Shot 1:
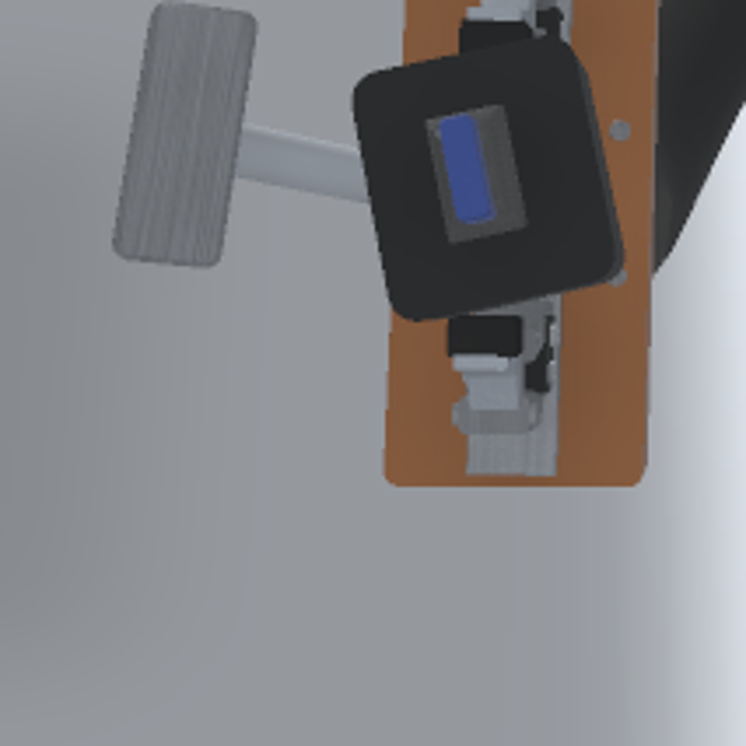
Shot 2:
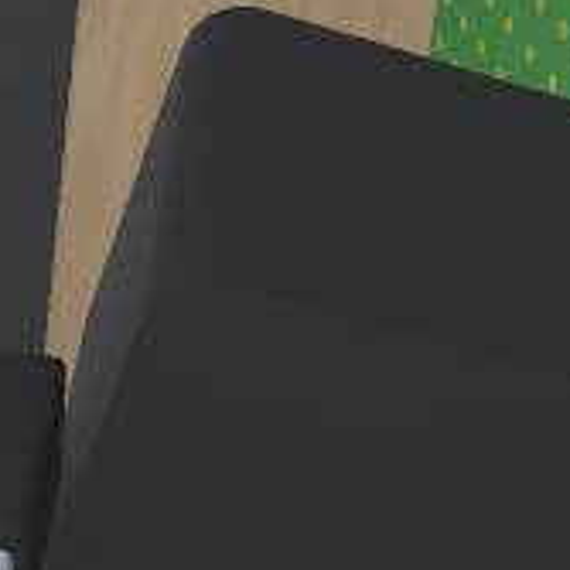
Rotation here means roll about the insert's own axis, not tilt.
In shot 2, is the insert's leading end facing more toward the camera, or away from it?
away
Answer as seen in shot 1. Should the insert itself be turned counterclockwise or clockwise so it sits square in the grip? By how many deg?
clockwise, 13°
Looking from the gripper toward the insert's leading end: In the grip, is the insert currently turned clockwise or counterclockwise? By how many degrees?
clockwise, 13°
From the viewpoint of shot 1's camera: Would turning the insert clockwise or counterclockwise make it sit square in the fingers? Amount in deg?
clockwise, 13°
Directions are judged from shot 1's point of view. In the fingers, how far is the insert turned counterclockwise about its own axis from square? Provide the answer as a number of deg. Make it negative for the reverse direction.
13
